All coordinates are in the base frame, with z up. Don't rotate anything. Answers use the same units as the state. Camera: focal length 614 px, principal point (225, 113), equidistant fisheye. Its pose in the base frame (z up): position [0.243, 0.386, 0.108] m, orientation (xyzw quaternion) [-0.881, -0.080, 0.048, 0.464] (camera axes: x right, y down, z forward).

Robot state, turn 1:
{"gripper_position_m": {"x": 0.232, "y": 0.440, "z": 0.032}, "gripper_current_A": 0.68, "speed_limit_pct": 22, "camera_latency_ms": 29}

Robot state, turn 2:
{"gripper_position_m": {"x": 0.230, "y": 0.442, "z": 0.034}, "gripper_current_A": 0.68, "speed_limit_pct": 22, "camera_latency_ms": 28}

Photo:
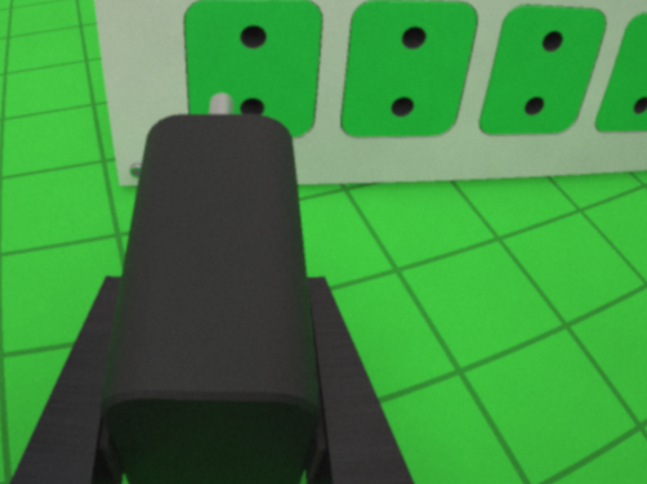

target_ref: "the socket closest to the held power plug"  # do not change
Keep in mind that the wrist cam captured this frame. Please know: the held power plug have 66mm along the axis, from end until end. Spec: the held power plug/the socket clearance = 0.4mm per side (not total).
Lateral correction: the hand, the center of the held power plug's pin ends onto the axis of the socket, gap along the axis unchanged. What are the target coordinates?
{"x": 0.237, "y": 0.443, "z": 0.035}
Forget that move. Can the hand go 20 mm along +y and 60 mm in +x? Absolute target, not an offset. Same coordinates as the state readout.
{"x": 0.290, "y": 0.462, "z": 0.034}
